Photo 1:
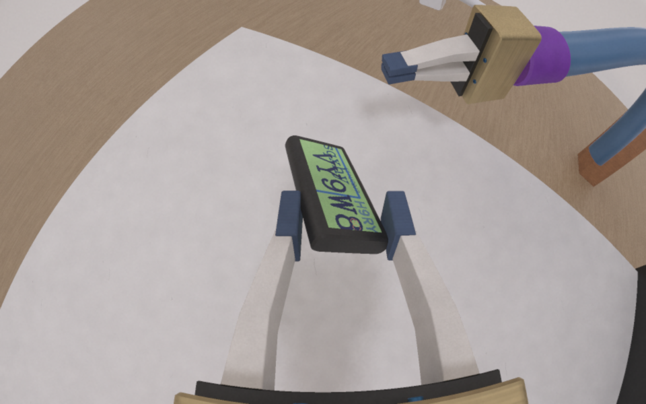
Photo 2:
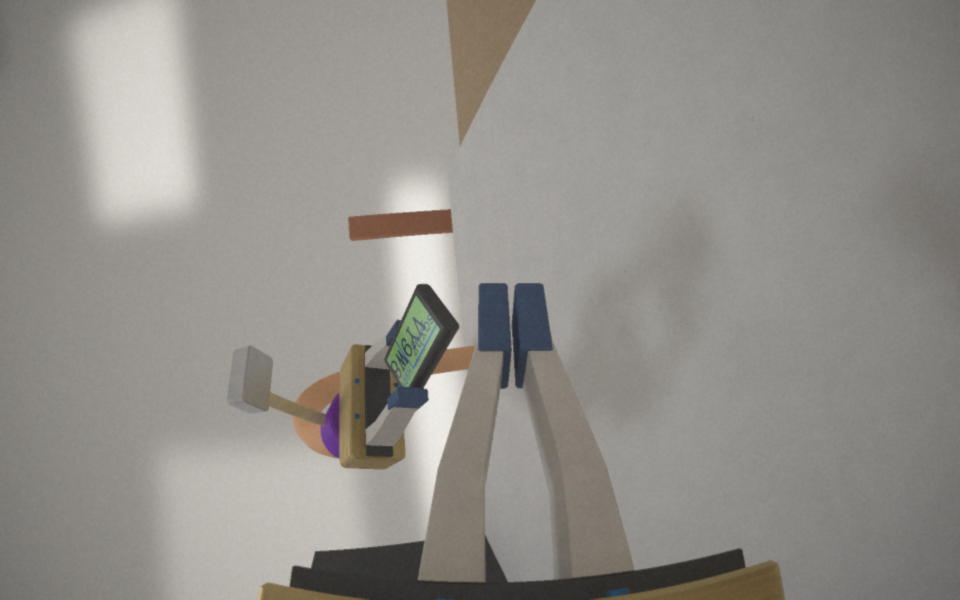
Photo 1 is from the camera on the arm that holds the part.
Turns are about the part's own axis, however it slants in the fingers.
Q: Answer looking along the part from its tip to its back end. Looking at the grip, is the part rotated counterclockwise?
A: yes
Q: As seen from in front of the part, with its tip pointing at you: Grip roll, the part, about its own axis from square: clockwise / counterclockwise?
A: counterclockwise
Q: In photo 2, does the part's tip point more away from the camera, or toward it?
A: toward
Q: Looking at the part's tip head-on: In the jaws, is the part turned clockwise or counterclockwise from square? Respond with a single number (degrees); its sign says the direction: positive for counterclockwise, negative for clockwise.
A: 24.6
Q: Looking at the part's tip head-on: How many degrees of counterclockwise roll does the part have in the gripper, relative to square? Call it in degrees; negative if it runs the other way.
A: 24.6
